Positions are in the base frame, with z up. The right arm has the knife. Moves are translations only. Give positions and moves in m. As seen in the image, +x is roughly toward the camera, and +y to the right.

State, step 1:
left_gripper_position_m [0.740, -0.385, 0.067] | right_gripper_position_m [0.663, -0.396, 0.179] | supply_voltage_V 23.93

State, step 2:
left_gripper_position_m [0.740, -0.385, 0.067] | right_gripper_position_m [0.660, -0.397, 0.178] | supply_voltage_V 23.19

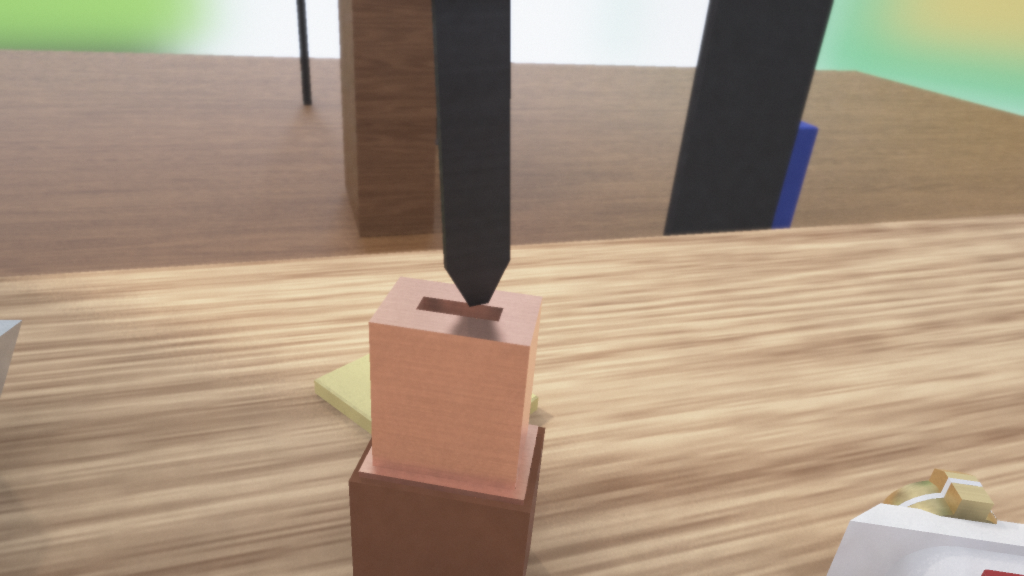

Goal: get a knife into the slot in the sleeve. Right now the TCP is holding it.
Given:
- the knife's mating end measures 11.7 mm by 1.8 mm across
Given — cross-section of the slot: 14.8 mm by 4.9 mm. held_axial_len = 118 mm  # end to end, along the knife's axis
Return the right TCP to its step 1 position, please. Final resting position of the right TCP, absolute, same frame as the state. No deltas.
[0.663, -0.396, 0.179]
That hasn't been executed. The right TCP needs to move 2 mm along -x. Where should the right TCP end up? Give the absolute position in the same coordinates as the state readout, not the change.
[0.658, -0.397, 0.178]
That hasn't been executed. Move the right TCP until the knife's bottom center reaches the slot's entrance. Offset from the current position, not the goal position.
[0.002, -0.003, 0.000]
